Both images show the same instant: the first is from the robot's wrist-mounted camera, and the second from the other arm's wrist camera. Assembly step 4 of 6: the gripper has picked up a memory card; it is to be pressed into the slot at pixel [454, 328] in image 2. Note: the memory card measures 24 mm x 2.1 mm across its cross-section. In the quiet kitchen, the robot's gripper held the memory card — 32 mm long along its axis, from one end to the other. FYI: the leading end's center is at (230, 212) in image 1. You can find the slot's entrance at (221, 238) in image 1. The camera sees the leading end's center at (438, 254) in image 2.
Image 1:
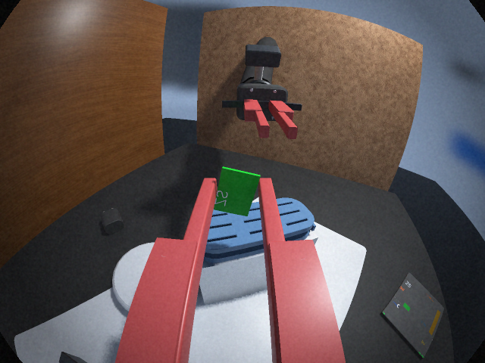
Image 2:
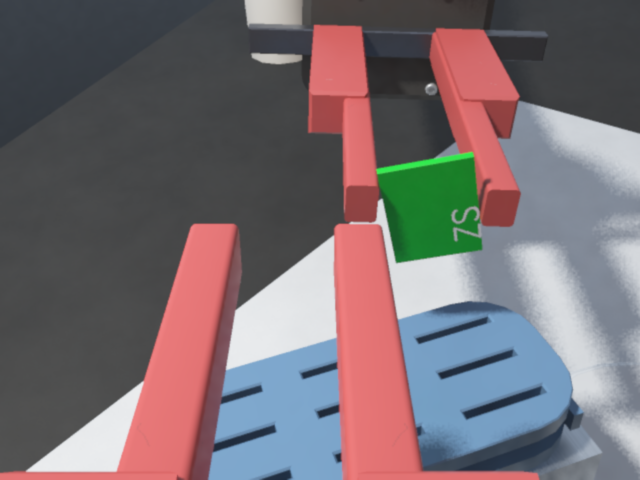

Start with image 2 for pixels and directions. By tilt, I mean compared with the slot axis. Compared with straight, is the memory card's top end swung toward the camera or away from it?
The top end is swung toward the camera.

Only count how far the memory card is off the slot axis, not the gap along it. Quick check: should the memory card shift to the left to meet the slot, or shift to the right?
It should shift to the right.

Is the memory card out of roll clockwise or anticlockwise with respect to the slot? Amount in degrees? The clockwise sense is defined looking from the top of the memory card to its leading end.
20 deg clockwise

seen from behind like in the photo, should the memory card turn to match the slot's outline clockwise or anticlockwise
anticlockwise

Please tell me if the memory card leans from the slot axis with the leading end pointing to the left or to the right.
Right

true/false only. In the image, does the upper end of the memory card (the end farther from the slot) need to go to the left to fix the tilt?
false
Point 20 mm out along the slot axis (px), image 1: (222, 220)
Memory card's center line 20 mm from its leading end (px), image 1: (237, 188)
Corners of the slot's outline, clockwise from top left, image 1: (206, 239), (235, 234), (236, 236), (207, 241)
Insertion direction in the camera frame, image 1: [-0.09, 0.87, 0.49]
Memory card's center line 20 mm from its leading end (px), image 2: (430, 199)
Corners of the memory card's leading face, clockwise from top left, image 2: (395, 258), (481, 245), (482, 250), (395, 264)
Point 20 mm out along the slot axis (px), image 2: (458, 279)
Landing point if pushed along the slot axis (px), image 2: (434, 327)
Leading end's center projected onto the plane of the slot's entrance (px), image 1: (229, 239)

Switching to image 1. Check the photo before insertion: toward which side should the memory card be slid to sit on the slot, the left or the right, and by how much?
The left, 6.0 mm

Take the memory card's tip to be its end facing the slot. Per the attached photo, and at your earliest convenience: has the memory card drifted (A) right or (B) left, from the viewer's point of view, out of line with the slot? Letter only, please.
A
